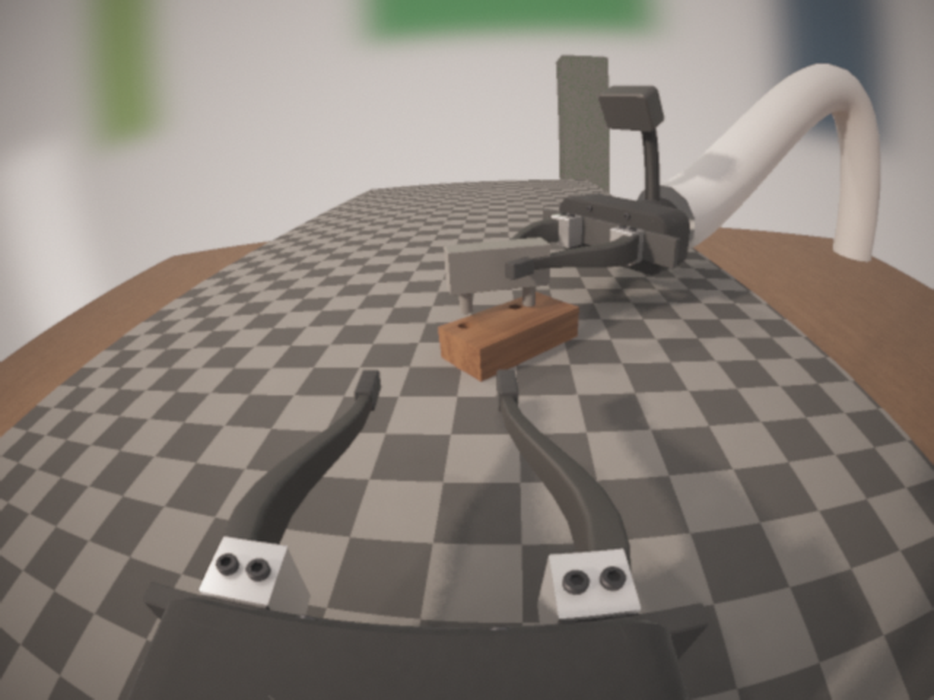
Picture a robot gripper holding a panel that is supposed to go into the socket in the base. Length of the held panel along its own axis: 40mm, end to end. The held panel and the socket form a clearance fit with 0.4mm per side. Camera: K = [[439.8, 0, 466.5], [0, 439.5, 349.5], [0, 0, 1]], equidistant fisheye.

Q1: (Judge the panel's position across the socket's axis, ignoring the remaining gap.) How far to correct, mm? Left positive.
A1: 4.4 mm
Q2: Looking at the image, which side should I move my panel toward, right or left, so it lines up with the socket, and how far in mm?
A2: Left, 4.4 mm
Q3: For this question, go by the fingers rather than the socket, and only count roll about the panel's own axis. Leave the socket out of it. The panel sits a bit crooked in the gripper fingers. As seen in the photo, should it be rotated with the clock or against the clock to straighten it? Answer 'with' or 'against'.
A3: against
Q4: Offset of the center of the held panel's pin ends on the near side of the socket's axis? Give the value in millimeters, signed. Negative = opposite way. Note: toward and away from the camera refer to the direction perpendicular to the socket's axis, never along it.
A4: -5.5
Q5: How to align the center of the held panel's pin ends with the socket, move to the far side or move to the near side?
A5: near side
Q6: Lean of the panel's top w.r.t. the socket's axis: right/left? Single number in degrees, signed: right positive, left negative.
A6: 0.8
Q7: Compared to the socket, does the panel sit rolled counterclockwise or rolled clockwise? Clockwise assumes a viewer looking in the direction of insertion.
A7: clockwise
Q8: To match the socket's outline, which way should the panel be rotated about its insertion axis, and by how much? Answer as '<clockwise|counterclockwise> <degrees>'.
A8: counterclockwise 26.9
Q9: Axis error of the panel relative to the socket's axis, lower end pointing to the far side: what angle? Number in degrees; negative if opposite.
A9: 0.9
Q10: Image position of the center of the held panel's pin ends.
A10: (498, 308)
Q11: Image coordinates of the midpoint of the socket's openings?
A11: (491, 315)
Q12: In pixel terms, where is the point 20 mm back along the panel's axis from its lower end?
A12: (497, 277)
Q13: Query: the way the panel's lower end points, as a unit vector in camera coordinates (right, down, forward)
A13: [0.05, 0.88, 0.48]
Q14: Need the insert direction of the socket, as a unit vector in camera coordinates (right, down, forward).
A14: [0.06, 0.88, 0.47]
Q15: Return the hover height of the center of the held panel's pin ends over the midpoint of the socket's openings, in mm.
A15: 2.6
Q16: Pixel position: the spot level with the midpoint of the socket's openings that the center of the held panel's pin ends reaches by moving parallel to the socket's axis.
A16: (498, 311)
